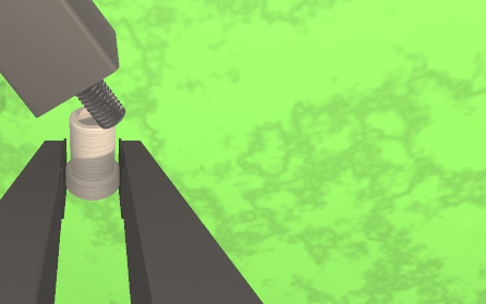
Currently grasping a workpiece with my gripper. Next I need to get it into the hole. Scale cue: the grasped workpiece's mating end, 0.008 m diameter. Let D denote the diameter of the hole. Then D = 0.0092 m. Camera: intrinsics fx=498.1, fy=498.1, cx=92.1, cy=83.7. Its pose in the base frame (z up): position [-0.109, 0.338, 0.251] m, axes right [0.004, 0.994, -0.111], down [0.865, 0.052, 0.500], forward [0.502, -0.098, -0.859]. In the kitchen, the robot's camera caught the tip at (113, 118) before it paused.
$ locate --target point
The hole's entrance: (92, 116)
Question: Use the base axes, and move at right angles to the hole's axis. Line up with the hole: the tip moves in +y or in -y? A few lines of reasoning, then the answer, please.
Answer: Move right ≈ -5.5 mm, along [0.00, 1.00, -0.09]
Move away from the camera ≈ 10.7 mm, along [0.04, -0.09, -1.00]
y: -5.5 × 1.0 + 10.7 × -0.09 = -6.5 mm
Answer: -y

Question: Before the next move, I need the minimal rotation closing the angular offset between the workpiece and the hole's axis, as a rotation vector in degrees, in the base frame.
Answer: [1, -4, -34]

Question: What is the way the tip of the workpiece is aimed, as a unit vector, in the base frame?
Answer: [0.83, 0.55, -0.04]

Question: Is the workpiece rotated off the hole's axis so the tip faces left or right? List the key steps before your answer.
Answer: Tip at (113, 118)
30 mm back along its center line: (42, 26)
If it were straight, that would be at (115, 5)
The difference has a component of 73.6 px left
At about 4.4 px/mm, that's 73.6 / 4.4 = 16.7 mm
Its back end leans asin(16.7 / 30) = 34° that way, so its tip points right
Answer: right

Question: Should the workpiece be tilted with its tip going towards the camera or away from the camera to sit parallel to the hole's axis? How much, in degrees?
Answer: towards, 1°

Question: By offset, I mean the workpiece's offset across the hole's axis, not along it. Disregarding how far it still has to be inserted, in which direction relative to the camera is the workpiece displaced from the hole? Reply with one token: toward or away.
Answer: toward

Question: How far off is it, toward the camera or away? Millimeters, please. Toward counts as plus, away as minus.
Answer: +10.7 mm

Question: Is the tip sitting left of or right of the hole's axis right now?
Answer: right

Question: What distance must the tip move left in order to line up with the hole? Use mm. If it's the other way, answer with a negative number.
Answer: +5.5
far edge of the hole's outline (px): (93, 108)
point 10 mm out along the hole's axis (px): (92, 84)
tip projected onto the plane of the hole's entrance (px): (112, 138)
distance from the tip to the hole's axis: 12.0 mm
